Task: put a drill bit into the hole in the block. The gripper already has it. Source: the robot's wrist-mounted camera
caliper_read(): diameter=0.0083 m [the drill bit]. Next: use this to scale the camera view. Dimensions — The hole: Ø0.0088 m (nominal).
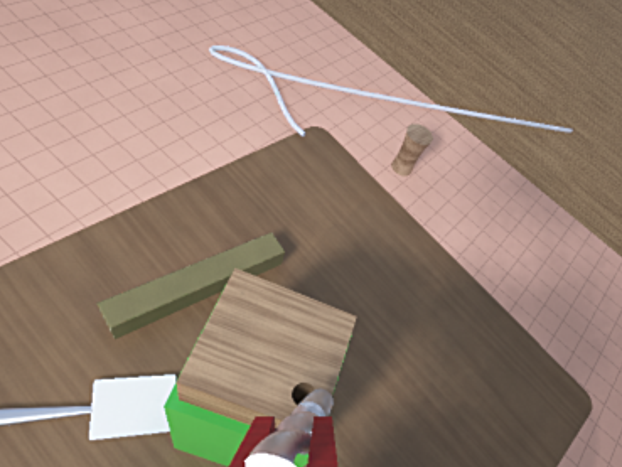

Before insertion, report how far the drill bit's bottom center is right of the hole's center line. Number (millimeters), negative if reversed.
3.4

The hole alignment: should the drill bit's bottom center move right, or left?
Left

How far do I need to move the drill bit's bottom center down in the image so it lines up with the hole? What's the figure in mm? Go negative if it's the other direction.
-4.9

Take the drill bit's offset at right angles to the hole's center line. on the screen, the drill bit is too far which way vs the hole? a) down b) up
a

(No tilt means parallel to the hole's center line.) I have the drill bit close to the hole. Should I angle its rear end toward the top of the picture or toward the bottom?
Top

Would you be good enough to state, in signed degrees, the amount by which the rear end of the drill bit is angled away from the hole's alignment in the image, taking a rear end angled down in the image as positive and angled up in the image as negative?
+21°

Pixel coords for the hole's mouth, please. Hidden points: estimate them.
(304, 394)

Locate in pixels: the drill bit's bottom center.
(320, 401)

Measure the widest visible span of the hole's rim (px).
25 px

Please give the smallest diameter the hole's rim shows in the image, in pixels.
24 px

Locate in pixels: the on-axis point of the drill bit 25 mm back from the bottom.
(312, 412)

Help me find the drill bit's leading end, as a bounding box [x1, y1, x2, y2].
[310, 391, 330, 412]

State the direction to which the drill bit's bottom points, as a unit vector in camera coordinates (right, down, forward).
[0.00, 0.13, 0.99]

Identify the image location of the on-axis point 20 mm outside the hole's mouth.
(316, 377)

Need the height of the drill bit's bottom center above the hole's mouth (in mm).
10.9 mm

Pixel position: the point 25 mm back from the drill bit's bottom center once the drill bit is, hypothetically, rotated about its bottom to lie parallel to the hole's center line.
(340, 378)

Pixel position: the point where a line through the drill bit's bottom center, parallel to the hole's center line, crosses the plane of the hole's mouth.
(313, 409)
